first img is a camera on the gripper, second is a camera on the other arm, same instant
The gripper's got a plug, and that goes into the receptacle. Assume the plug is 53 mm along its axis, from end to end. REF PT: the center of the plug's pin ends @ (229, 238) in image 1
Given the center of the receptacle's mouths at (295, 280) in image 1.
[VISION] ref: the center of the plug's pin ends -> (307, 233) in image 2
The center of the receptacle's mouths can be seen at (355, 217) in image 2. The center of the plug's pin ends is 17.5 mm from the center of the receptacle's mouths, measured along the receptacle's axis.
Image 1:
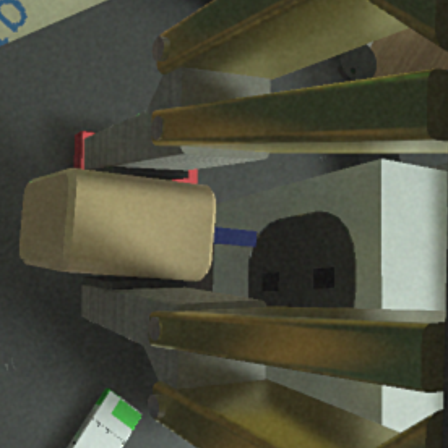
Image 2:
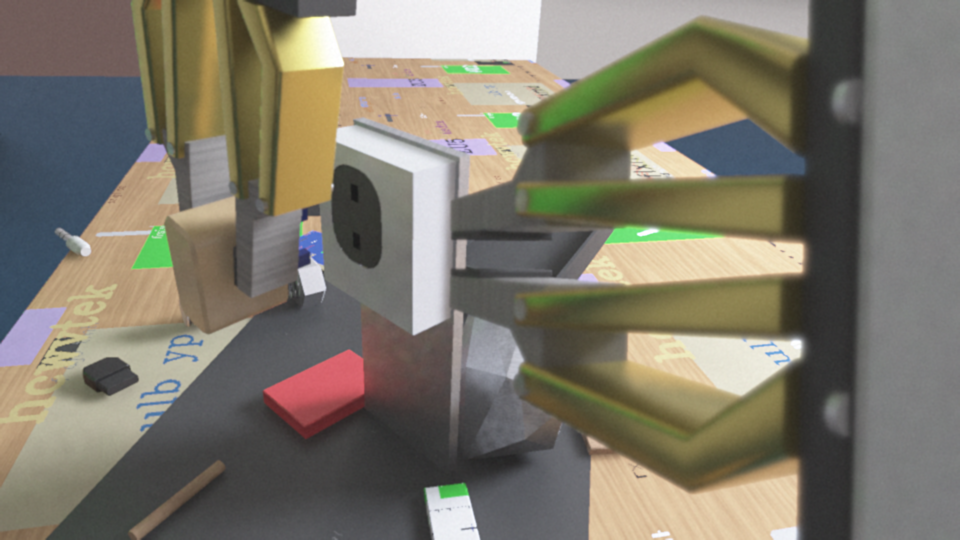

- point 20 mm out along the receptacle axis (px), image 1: (233, 274)
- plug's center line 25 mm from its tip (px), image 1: (144, 230)
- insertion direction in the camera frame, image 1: [0.91, 0.09, 0.40]
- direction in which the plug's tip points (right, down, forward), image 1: [0.93, 0.08, 0.35]
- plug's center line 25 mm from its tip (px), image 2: (253, 253)
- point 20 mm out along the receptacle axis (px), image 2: (315, 229)
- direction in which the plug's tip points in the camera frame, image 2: [0.70, -0.35, 0.63]
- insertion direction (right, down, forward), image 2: [0.70, -0.30, 0.65]
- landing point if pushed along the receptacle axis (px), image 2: (341, 223)
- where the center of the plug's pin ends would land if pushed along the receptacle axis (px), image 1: (281, 244)
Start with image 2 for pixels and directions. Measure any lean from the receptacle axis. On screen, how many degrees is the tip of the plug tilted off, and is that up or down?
3°, up
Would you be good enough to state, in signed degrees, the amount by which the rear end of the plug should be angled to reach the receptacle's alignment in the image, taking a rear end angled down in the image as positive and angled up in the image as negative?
-3°
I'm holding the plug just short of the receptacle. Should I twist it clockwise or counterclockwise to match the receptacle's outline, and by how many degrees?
Counterclockwise, 7 degrees.
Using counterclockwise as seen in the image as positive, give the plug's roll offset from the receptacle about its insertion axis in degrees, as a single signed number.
-7
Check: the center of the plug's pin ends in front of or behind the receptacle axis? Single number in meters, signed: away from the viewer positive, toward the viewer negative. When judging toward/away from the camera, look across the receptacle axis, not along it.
0.012
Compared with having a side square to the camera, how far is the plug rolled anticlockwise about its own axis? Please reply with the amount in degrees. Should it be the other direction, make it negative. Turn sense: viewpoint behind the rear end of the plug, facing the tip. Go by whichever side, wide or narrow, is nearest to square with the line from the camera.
-36
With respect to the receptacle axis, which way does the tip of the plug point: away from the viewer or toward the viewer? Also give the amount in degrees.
1° toward
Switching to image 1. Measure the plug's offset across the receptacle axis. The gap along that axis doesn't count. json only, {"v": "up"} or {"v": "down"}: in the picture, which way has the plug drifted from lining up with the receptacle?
{"v": "up"}
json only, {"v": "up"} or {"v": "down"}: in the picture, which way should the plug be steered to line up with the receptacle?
{"v": "down"}
